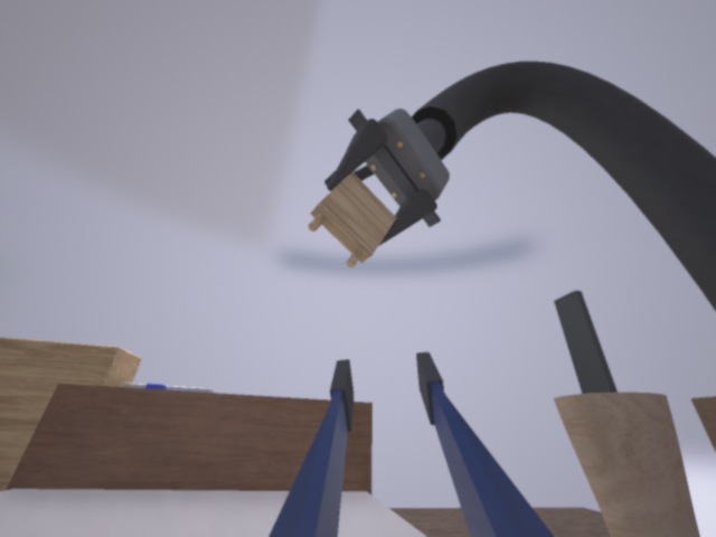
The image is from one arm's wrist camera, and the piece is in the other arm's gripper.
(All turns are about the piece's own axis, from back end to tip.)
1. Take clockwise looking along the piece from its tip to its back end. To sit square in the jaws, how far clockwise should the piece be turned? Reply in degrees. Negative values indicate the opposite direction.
5.4
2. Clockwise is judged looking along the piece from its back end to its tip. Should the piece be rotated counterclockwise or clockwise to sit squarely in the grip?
Counterclockwise
